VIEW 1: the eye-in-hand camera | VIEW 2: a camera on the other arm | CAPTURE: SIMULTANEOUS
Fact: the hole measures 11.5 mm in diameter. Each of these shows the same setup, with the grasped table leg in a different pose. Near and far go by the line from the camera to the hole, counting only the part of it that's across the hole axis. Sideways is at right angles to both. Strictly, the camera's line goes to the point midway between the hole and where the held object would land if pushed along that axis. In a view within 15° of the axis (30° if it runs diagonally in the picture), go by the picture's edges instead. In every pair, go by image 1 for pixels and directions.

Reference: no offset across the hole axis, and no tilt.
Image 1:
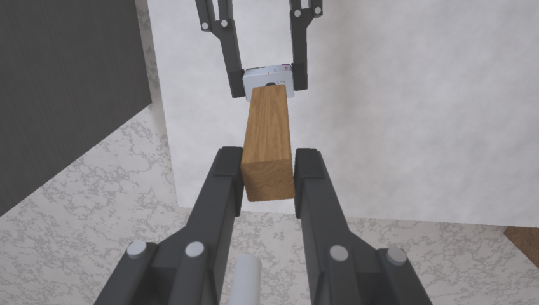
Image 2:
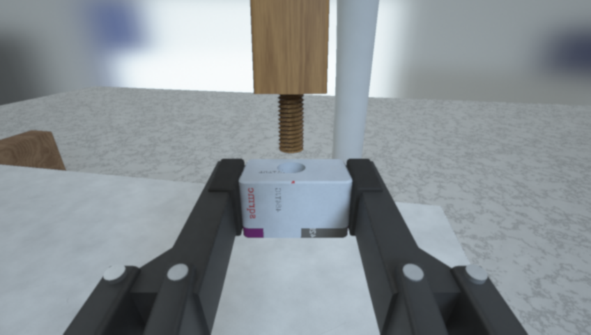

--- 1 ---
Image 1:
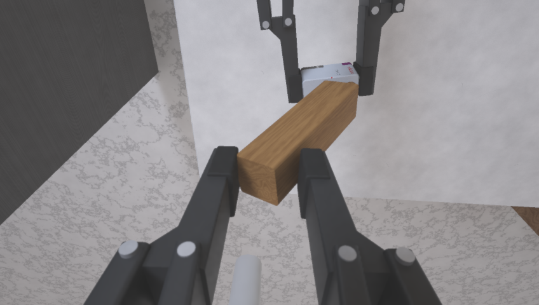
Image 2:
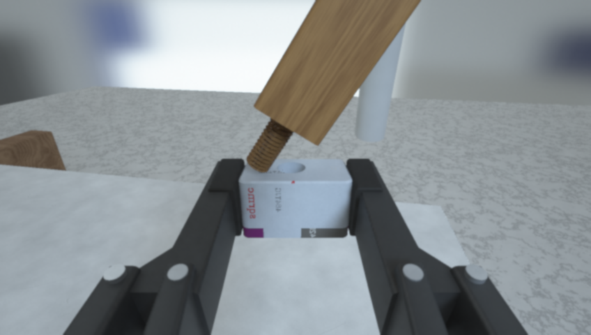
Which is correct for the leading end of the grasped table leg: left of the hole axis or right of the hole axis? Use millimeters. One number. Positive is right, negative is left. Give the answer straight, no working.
14
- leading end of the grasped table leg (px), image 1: [351, 87]
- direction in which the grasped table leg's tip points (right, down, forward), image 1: [0.56, -0.50, 0.66]
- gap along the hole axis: 3 mm

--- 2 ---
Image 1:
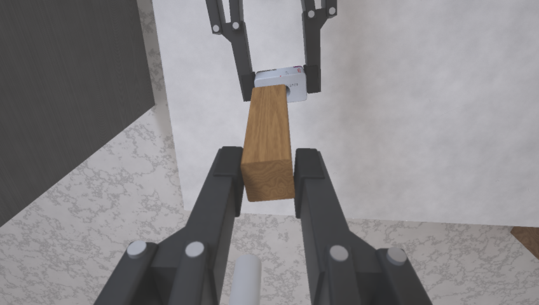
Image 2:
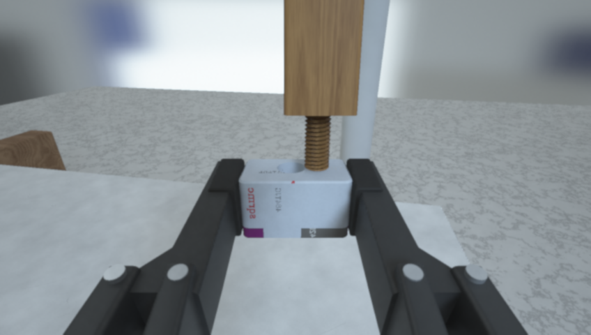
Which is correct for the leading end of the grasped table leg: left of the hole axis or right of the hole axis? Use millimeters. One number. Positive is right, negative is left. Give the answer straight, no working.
-10
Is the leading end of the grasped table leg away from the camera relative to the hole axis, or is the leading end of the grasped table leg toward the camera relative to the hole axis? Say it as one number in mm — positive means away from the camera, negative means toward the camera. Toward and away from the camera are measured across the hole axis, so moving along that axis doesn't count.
-1
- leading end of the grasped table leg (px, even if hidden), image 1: [271, 91]
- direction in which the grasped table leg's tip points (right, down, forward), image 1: [0.01, -0.52, 0.85]
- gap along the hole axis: 1 mm

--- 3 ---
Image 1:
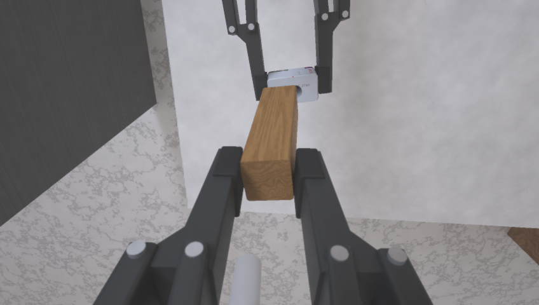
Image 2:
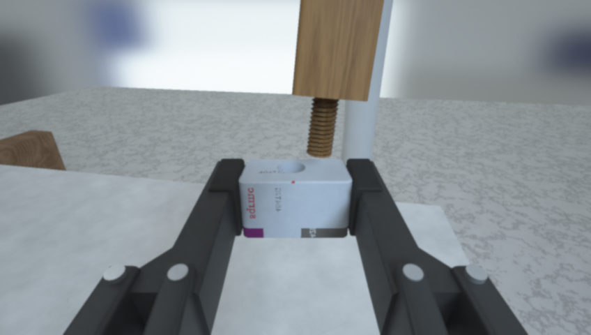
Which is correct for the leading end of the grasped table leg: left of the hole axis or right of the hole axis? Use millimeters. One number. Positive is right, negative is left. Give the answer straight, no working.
-10
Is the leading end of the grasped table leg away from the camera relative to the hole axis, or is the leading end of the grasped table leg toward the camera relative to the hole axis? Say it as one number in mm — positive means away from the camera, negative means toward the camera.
-4
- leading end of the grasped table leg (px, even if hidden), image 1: [282, 92]
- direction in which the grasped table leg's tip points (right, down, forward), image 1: [0.10, -0.52, 0.85]
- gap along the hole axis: 7 mm

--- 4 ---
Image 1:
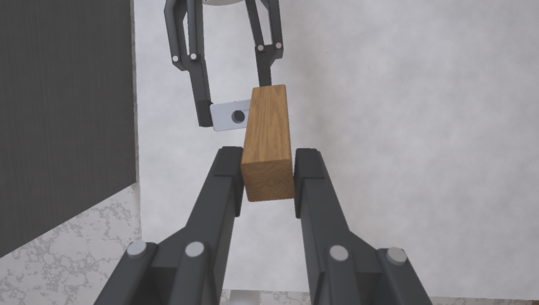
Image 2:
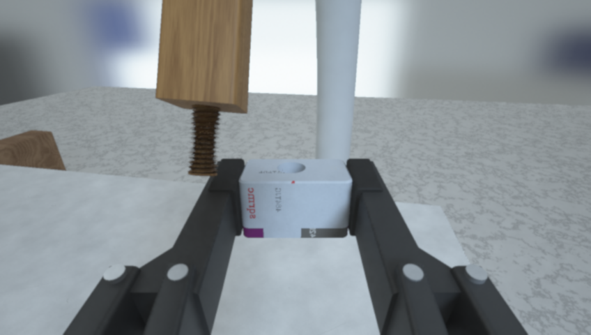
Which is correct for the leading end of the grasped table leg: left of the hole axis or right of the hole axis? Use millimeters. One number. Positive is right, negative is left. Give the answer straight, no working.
28
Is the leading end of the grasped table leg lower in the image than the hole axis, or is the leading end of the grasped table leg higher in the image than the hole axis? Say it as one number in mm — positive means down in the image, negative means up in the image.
-21
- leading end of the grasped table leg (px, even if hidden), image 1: [271, 91]
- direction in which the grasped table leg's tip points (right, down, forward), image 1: [0.01, -0.52, 0.85]
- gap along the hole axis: 4 mm

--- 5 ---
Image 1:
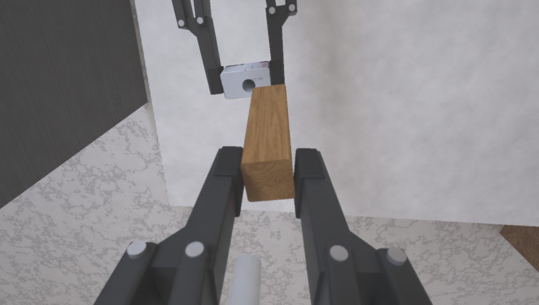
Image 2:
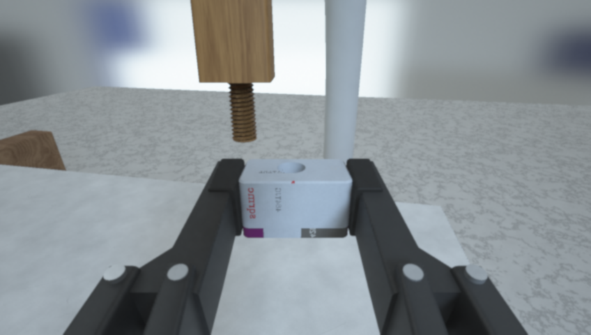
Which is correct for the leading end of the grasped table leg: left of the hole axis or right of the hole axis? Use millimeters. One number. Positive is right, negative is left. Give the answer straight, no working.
19
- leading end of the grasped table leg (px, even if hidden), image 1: [271, 91]
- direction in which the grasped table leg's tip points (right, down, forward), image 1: [0.01, -0.52, 0.85]
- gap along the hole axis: 11 mm
